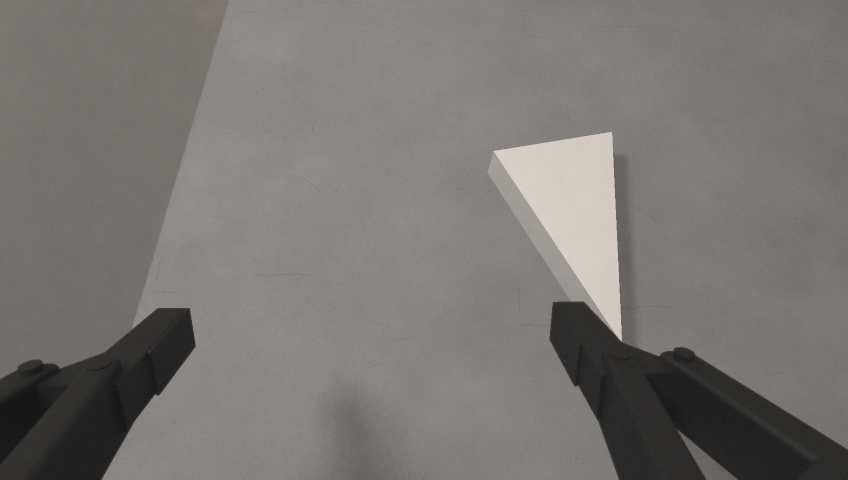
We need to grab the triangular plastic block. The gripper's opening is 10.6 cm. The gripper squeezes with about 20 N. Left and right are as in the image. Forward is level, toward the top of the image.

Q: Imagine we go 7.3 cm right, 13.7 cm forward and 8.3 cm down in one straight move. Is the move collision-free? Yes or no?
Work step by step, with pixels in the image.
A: Path of the gripper's tip: (374, 324) to (526, 108)
Height above the table: 7.8 cm to -0.5 cm
After 11.3 cm, a finger hits the triangular plastic block at (613, 171).
Answer: No
